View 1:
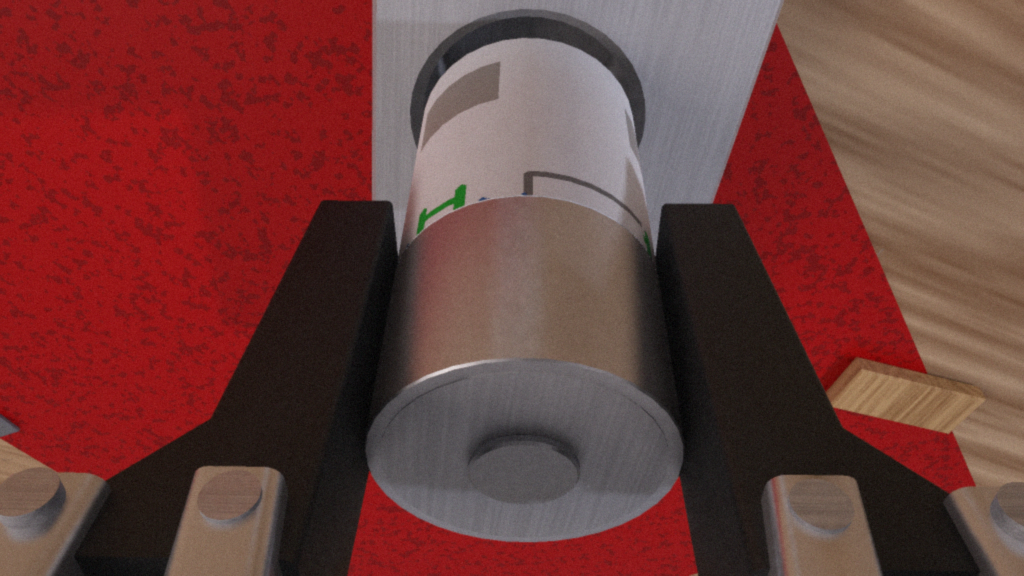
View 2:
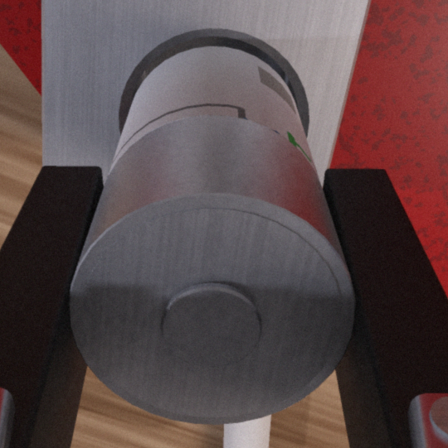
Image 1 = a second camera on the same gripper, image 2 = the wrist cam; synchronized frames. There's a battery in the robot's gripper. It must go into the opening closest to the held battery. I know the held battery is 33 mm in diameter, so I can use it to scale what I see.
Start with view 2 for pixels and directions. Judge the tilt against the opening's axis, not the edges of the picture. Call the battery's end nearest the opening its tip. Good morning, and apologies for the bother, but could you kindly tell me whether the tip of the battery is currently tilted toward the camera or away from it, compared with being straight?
Away
